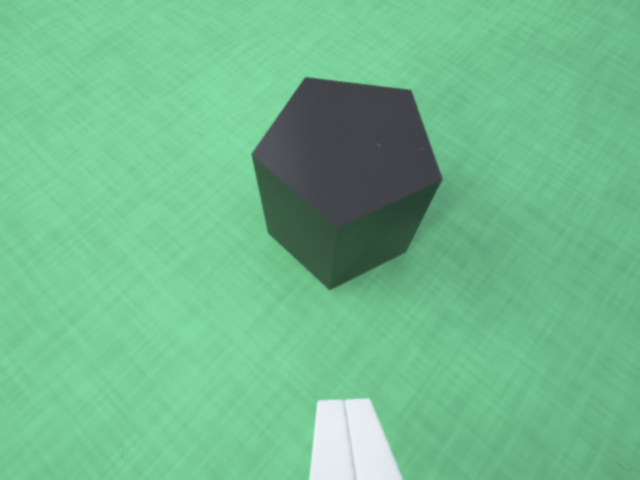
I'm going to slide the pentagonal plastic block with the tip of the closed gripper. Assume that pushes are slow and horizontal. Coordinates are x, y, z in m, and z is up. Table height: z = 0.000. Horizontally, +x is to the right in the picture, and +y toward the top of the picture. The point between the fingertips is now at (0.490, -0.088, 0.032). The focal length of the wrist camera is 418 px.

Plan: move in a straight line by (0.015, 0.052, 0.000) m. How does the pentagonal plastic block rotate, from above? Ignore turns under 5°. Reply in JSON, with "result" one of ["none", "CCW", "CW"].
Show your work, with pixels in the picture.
The push goes from (344, 426) to (398, 206).
In the picture, it goes mostly up.
The center of mass is at (343, 188). Projected to the push's height, it's at (346, 167).
The push's line passes right of the center of mass.
Pushing up, right of the center of mass, turns it counterclockwise.
Answer: {"result": "CCW"}
